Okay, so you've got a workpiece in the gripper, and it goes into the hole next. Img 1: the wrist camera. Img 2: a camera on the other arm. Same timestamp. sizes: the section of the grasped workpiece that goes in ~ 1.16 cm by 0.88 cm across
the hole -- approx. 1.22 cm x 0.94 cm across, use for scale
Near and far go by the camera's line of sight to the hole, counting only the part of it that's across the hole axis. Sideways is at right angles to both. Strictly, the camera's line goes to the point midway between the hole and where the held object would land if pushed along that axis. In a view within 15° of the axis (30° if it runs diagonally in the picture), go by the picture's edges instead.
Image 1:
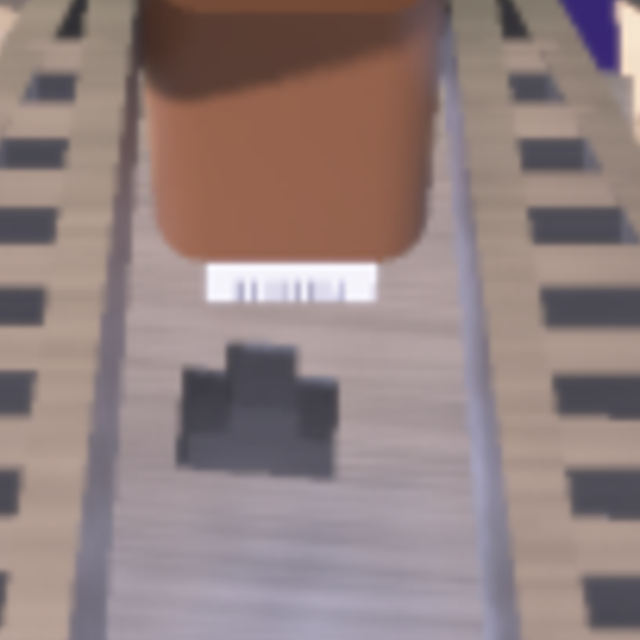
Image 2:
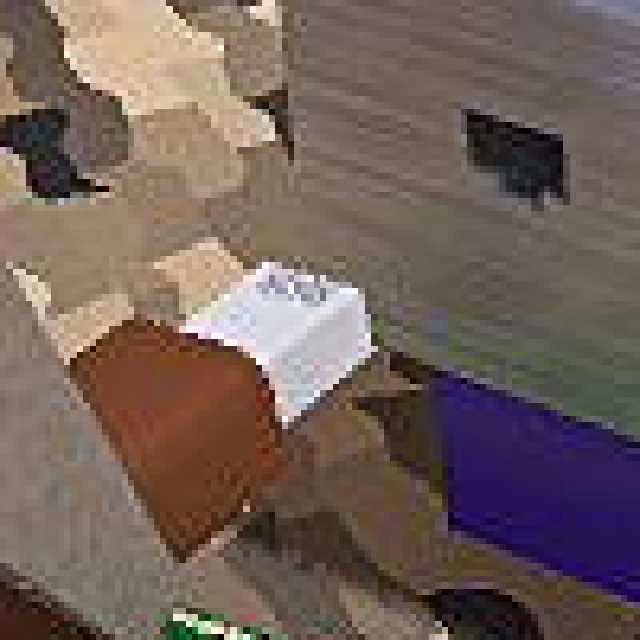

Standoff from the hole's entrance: 26.1 mm
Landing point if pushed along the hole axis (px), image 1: (291,383)
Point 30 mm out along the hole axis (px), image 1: (252,275)
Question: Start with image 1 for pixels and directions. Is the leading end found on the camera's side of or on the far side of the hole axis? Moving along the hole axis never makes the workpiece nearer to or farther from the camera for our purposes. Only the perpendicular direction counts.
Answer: Far side
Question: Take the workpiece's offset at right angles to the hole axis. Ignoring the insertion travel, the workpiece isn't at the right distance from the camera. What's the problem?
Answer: It's too far from the camera.
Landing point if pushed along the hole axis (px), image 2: (498,175)
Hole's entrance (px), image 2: (515,155)
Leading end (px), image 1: (290,254)
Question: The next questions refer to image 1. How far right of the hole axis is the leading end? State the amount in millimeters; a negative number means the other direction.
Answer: +2.7
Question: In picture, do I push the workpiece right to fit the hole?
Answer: No
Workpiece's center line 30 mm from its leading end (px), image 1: (291,50)
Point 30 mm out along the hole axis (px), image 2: (309,305)
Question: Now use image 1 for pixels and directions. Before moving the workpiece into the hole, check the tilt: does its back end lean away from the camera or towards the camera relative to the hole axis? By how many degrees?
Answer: Away, 3 degrees
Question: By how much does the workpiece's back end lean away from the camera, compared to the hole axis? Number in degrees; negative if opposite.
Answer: +3
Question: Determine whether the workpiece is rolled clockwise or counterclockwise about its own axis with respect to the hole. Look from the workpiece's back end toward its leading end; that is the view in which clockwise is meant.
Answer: Counterclockwise
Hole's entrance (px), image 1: (257,422)
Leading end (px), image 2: (321,305)
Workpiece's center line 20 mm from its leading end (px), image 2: (167,426)
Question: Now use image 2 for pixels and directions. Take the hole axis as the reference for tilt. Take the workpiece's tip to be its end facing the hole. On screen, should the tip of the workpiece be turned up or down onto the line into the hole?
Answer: down
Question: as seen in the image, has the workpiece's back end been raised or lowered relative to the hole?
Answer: it's been lowered.
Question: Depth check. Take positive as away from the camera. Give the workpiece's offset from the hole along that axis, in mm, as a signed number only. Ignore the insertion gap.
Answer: +3.8
